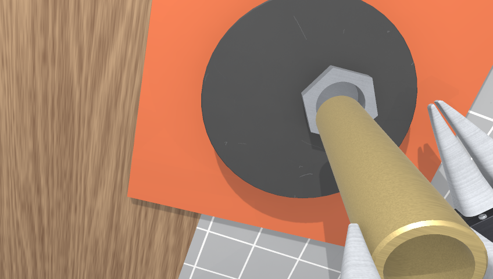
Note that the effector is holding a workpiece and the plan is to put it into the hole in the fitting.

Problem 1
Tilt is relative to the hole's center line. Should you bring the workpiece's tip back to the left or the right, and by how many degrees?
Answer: The left, 2.6°
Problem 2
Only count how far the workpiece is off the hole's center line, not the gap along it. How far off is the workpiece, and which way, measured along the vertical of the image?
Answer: 2 mm toward the bottom
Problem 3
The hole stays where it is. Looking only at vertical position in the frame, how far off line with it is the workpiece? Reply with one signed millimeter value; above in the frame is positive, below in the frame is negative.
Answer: -2 mm
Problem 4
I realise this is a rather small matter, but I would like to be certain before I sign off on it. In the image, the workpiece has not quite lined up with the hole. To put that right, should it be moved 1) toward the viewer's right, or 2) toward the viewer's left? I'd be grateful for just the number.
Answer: 1
